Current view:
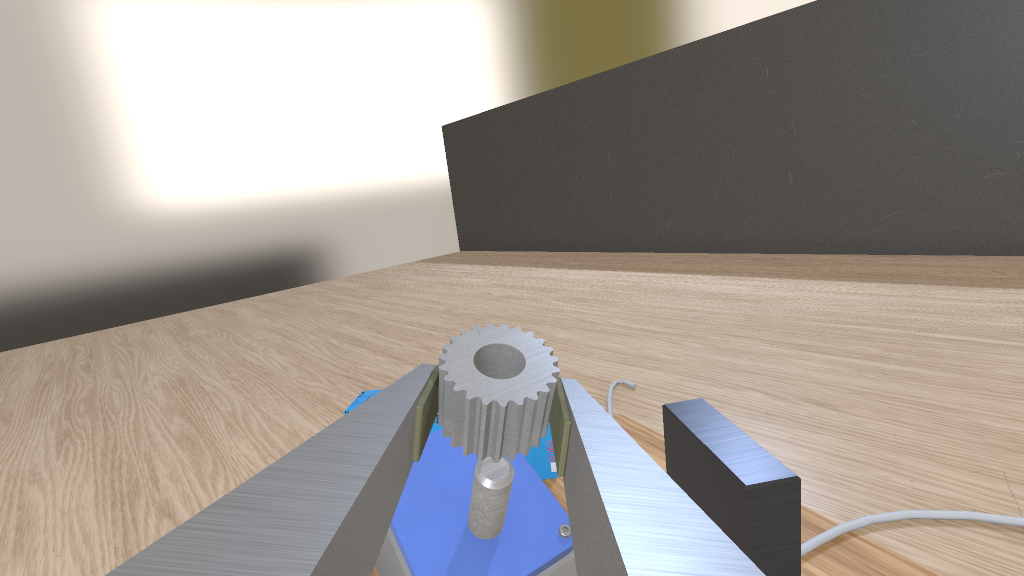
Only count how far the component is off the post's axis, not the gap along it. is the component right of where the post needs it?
no

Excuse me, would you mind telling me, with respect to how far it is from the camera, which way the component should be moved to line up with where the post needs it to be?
Nearer the camera

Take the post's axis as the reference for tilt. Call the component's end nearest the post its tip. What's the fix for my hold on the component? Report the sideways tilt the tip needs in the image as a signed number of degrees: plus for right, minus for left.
-2°

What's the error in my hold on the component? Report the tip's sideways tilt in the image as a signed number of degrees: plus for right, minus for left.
2°

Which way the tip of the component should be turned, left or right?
It should be turned to the left.
